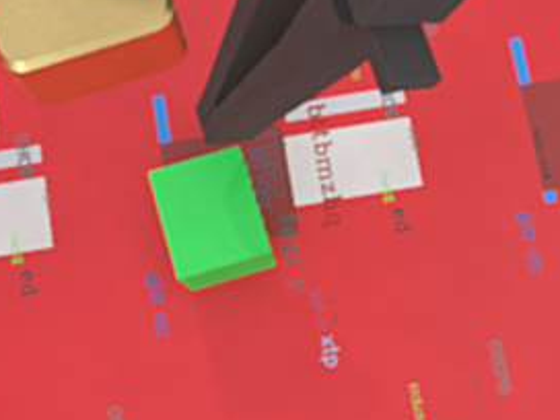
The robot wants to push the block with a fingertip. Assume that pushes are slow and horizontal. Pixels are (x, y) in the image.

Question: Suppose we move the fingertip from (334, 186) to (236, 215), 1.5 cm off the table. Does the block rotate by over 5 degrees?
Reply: No
